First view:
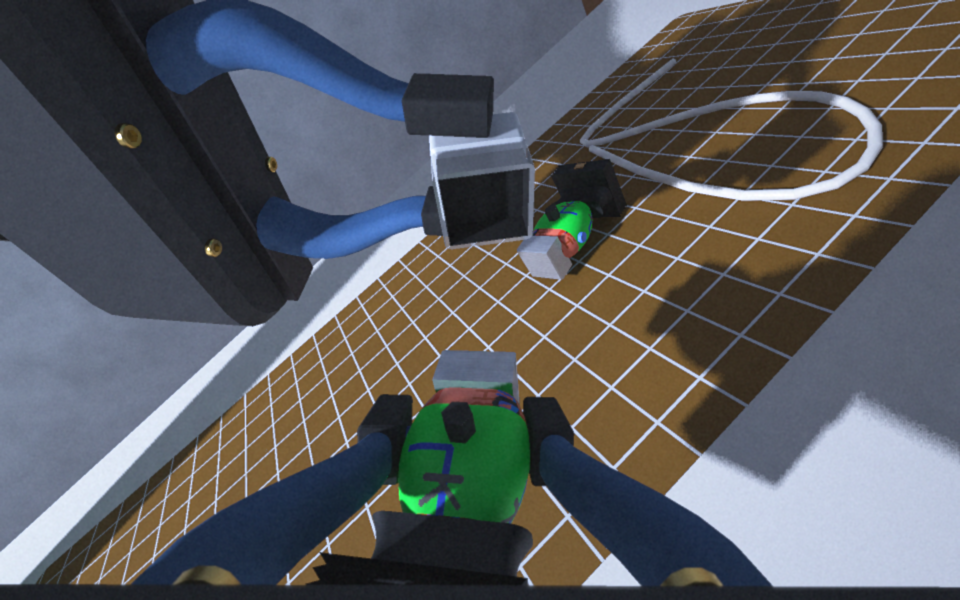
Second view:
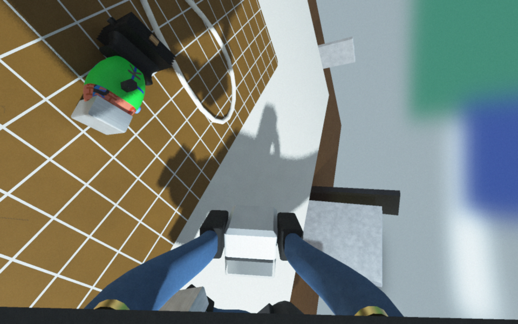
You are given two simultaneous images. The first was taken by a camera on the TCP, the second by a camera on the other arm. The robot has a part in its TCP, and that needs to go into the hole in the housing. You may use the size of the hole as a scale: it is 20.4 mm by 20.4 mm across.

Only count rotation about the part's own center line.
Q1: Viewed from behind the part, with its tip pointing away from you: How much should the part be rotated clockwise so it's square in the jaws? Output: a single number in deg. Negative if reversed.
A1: 8
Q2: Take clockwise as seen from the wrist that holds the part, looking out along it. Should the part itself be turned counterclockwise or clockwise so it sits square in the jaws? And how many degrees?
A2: 8° clockwise
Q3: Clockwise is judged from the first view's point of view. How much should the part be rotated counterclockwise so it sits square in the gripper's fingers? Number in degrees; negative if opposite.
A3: -8
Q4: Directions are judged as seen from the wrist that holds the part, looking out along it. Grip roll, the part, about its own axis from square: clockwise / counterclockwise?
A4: counterclockwise
